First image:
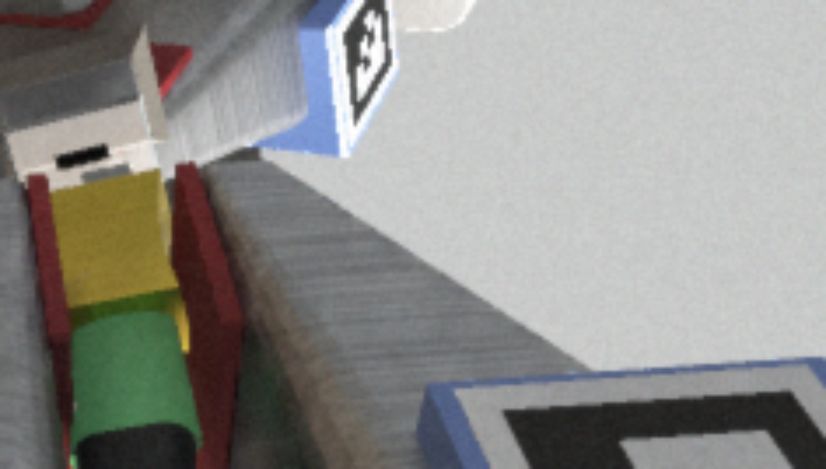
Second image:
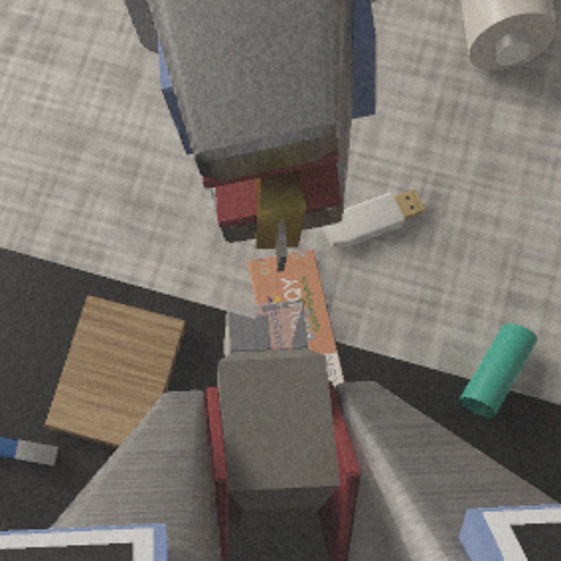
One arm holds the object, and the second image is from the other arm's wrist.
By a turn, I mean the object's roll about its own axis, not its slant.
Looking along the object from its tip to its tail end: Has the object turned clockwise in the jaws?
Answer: yes
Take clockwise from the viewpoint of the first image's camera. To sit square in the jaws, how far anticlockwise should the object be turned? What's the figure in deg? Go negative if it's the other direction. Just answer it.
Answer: -12
